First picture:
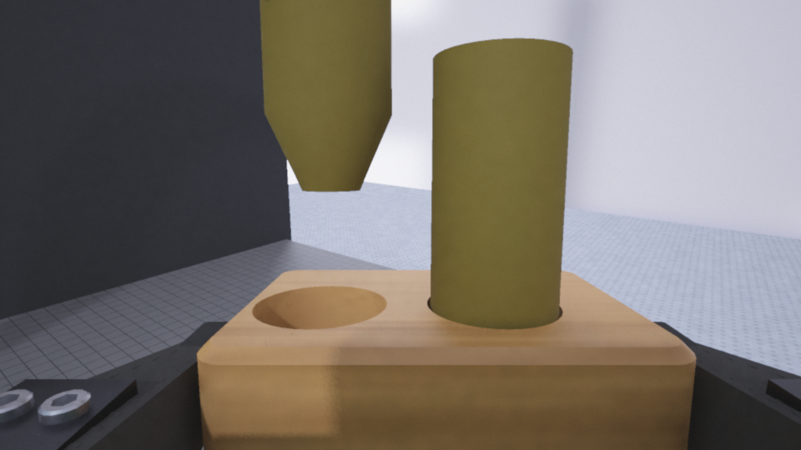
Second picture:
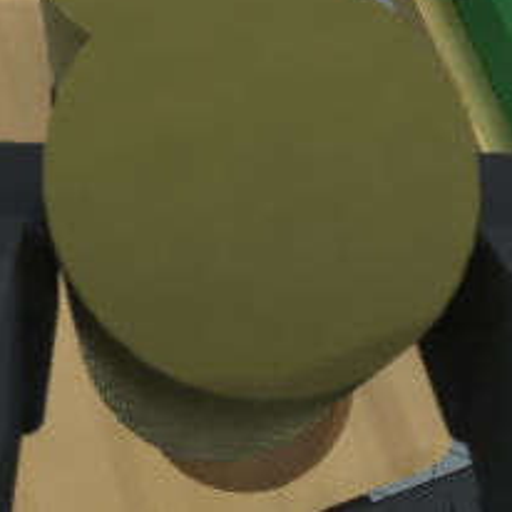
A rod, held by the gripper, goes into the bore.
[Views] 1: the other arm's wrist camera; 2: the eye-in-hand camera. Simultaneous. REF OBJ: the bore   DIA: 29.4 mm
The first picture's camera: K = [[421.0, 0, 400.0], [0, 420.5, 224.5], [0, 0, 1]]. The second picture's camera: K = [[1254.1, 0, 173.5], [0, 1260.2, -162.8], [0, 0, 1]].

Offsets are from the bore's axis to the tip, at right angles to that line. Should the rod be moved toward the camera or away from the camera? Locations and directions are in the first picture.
toward the camera

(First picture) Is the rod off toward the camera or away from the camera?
away from the camera

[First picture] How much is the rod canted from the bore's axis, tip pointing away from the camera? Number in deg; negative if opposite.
0

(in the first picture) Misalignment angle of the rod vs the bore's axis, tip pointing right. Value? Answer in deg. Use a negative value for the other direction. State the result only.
0
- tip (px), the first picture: (331, 190)
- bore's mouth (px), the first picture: (321, 304)
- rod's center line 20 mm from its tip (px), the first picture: (329, 100)
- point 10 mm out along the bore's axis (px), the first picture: (320, 260)
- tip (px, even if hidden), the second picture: (206, 334)
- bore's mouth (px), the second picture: (242, 365)
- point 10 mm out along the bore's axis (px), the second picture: (248, 353)
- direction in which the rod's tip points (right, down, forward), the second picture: [-0.03, 0.50, 0.87]
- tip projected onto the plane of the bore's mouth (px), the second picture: (195, 365)
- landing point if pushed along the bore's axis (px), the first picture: (333, 296)
